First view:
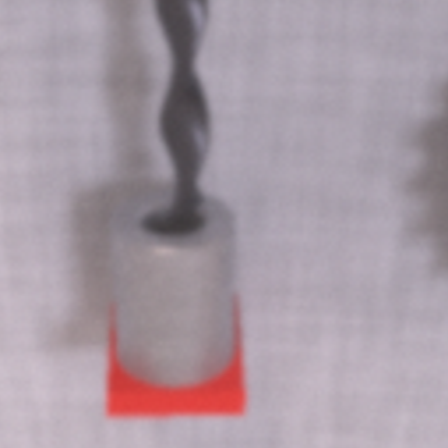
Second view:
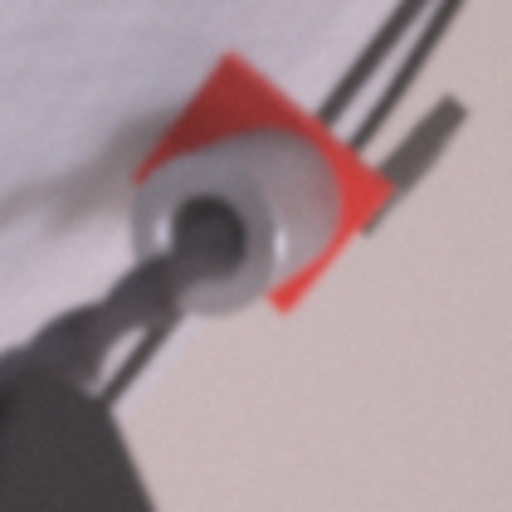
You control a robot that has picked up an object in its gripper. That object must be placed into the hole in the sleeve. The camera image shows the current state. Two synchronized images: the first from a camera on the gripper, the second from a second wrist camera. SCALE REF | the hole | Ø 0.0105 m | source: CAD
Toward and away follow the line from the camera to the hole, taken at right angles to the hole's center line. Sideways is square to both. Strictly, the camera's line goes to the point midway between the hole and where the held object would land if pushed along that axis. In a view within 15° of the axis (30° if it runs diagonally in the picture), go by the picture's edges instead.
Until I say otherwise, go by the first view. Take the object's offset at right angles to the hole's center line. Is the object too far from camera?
No
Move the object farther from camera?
Yes
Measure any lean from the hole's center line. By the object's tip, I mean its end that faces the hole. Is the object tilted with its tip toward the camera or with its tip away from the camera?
It's tilted 1.9° with its tip away from the camera.
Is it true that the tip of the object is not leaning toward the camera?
Yes
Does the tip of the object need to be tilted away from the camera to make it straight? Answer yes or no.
no
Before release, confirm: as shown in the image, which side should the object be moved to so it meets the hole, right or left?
Left
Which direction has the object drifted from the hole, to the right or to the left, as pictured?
It has drifted to the right.
